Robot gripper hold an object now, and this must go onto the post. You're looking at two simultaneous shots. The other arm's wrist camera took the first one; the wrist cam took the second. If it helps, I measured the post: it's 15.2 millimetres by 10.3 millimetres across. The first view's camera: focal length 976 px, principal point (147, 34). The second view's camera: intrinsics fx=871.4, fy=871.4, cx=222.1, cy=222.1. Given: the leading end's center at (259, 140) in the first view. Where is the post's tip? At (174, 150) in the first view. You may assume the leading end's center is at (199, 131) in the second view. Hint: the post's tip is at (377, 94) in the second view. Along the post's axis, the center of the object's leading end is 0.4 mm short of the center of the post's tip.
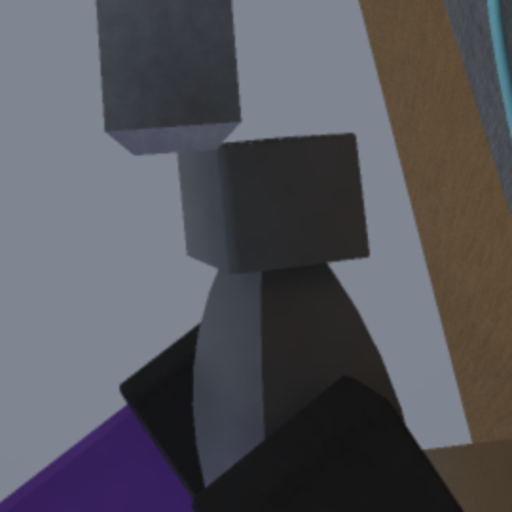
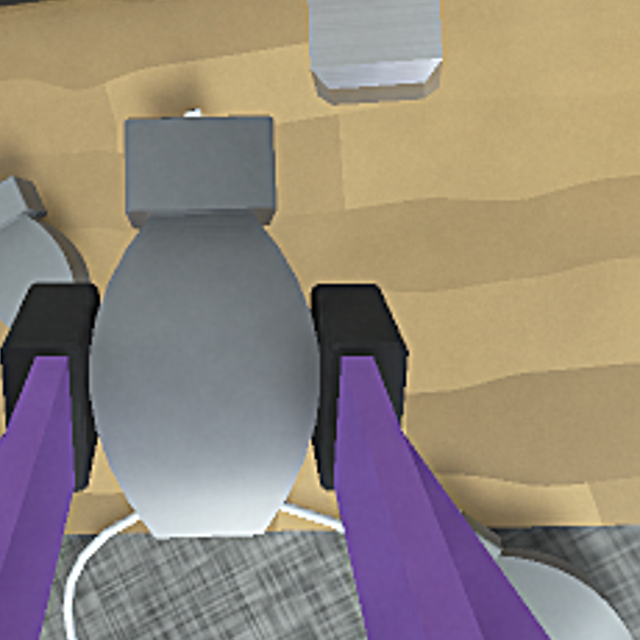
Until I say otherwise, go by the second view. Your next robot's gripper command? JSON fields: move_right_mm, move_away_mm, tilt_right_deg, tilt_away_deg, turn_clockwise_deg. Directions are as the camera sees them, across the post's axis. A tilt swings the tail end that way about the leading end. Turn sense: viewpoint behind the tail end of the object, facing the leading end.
{"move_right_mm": 22.9, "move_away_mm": -12.1, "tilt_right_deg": -1, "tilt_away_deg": -1, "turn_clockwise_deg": -13}
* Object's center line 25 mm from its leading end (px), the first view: (285, 380)
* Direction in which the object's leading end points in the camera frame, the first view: [-0.09, -0.99, 0.10]
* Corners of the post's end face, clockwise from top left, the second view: (328, 89), (425, 82), (423, 99), (332, 105)
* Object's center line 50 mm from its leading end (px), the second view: (208, 512)
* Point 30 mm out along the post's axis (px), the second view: (387, 344)
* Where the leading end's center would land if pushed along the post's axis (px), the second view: (199, 128)
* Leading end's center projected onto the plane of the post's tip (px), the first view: (259, 136)
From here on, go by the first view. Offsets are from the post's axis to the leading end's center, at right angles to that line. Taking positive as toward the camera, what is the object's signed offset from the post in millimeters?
-24.6 mm
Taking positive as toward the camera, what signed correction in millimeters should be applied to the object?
+24.6 mm
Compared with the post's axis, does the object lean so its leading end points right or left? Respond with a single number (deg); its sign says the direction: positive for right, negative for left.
-1
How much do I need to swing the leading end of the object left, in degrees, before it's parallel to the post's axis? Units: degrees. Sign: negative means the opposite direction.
-1
